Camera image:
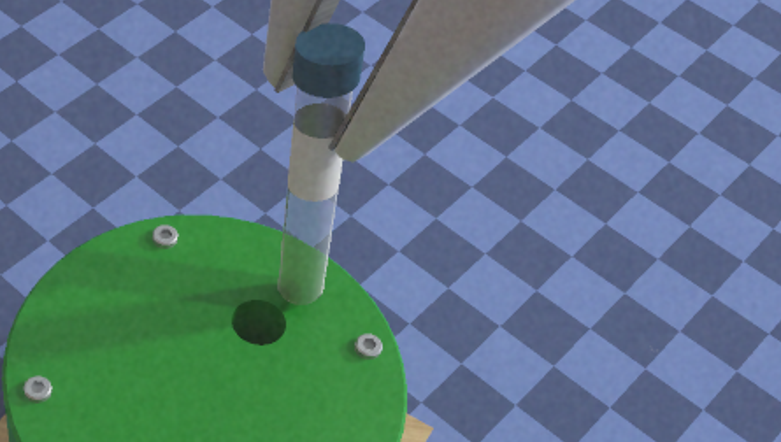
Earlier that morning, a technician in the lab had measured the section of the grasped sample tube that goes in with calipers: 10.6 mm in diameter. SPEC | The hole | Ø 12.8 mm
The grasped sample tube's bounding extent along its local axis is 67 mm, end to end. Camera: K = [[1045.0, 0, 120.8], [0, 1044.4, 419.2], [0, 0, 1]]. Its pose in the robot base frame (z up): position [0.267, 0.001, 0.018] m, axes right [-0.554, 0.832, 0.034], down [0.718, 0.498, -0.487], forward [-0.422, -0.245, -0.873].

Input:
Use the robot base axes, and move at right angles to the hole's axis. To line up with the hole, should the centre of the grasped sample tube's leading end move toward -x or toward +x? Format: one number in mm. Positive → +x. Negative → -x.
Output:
11.8
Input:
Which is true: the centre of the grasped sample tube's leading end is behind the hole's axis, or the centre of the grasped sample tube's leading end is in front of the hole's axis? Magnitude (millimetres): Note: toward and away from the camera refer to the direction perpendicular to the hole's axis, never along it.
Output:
Behind, 10.2 mm
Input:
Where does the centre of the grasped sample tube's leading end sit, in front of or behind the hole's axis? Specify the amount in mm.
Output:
Behind, 10.2 mm
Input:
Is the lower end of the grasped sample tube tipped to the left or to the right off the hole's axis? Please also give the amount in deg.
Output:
Right, 7 degrees
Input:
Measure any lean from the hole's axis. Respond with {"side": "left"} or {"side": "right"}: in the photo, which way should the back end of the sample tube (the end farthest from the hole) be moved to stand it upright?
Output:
{"side": "right"}
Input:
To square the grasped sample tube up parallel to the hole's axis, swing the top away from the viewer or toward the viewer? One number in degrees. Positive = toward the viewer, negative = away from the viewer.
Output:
4
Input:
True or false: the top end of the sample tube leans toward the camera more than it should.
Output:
False
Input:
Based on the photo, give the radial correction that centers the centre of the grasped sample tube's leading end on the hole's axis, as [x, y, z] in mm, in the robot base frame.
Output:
[11.8, -4.0, 0.0]
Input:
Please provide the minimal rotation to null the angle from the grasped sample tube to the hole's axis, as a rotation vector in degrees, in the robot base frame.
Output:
[-8, 2, 0]
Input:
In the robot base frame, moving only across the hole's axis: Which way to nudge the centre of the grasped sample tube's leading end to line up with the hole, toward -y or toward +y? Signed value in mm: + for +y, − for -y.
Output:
-4.0
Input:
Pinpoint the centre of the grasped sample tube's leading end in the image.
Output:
[300, 289]
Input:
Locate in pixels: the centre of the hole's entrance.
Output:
[258, 322]
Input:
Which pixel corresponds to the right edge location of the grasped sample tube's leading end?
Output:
[320, 293]
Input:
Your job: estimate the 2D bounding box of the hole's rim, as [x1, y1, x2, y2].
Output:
[231, 299, 286, 345]
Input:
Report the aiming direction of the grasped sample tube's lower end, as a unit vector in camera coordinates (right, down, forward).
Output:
[0.06, 0.58, 0.81]
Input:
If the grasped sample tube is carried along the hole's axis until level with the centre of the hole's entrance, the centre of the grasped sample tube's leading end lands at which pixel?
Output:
[298, 296]
